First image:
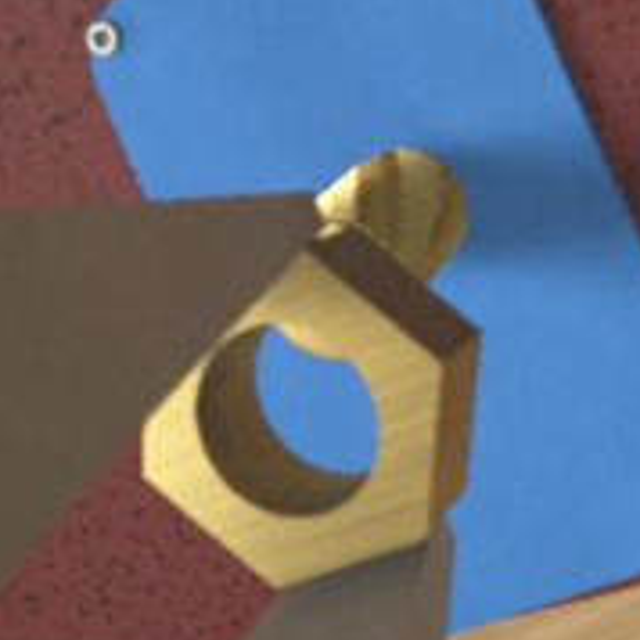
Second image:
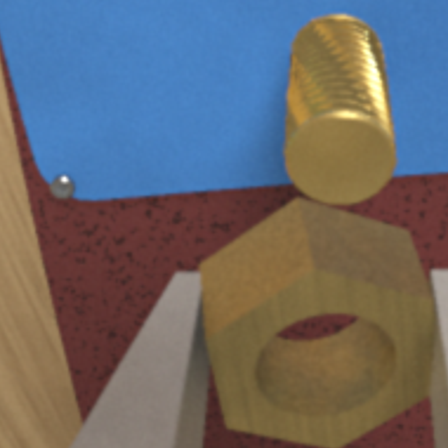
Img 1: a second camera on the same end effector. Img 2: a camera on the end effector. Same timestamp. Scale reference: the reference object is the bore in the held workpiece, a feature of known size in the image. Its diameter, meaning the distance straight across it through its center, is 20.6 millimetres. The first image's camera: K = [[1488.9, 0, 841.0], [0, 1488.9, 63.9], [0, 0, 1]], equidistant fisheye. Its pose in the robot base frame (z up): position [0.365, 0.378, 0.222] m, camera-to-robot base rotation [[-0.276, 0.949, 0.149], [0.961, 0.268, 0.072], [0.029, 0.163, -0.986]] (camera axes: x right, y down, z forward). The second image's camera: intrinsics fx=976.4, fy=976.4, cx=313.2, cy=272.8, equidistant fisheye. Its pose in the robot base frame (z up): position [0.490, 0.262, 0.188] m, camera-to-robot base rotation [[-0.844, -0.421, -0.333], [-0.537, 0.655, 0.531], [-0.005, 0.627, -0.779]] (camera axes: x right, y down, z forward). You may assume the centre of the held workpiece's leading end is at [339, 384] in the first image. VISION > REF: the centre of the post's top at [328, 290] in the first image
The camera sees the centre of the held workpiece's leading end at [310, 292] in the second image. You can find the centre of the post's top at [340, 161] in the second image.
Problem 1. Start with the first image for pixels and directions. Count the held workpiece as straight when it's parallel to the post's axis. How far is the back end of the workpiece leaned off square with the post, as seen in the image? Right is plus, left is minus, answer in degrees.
-2°

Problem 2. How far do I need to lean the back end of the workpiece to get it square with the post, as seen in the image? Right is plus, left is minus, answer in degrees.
2°

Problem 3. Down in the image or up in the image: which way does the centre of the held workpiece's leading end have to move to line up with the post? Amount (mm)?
Up, 2.6 mm

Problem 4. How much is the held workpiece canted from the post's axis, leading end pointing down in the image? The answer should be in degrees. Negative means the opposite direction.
8
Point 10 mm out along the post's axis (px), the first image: [304, 315]
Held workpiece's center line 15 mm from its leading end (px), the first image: [291, 417]
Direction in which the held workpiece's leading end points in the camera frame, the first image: [0.01, -0.02, 1.00]
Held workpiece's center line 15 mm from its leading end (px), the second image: [324, 358]
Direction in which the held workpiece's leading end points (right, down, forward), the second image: [-0.14, -0.62, 0.77]
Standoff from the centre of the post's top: 25.6 mm
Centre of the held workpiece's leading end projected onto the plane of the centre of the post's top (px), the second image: [311, 199]
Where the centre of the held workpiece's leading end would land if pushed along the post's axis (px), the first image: [396, 311]

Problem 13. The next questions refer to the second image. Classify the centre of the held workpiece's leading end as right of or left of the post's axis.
Left

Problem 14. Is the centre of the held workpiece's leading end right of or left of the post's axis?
Left
